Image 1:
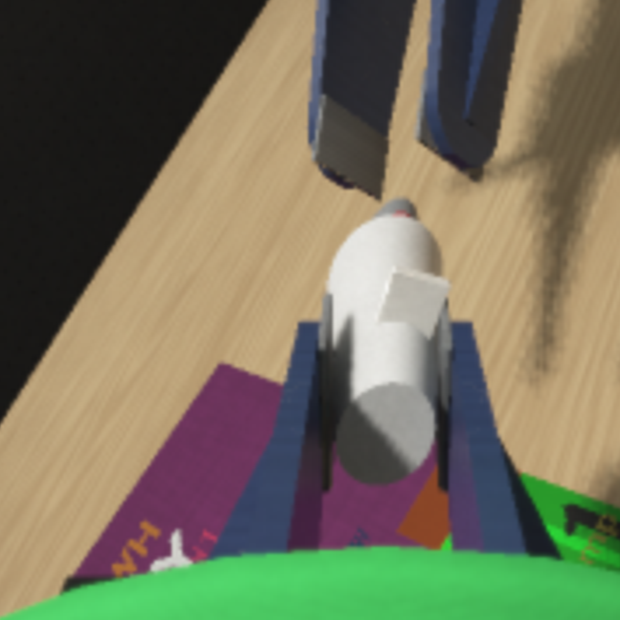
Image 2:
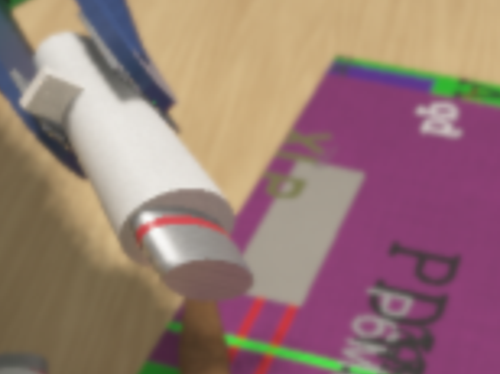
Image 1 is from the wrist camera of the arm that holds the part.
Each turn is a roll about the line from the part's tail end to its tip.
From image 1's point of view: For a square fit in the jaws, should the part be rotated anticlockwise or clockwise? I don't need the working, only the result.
Anticlockwise

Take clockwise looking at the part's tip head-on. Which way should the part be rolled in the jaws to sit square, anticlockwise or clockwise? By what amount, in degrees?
Clockwise, 17.4°

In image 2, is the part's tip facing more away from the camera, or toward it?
Toward
